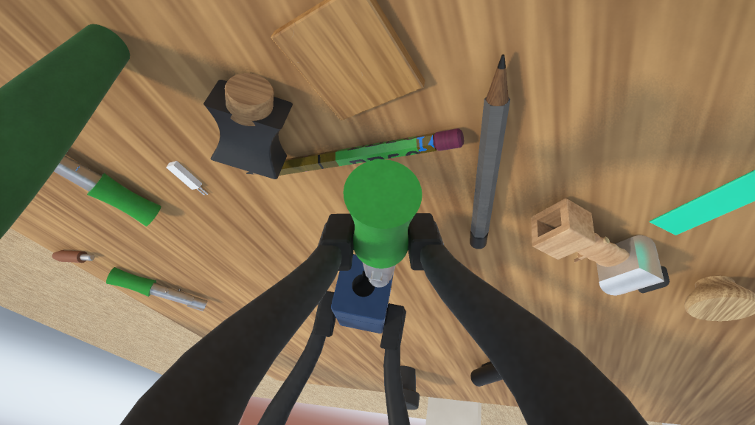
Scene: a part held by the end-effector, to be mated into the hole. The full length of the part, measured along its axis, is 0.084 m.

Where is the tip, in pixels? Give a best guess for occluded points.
(379, 276)
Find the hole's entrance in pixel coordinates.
(363, 285)
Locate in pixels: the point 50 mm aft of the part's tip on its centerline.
(380, 240)
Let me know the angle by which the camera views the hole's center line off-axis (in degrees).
13 degrees
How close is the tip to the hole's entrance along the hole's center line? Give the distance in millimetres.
Can't tell exactly when looking along the axis: probably 9 to 27 mm. A look from the side would settle it.
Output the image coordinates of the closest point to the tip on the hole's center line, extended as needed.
(362, 277)
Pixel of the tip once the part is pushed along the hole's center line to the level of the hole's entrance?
(379, 284)
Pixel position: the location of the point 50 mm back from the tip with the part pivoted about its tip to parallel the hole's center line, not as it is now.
(380, 231)
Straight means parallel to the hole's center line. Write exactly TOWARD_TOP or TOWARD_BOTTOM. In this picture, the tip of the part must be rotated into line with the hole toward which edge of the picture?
TOWARD_BOTTOM
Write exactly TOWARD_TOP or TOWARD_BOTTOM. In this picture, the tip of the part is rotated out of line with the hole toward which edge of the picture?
TOWARD_TOP
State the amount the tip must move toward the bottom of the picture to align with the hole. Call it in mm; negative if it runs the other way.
1
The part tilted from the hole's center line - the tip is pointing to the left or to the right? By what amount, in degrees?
0 degrees
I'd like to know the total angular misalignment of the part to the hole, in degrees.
3 degrees
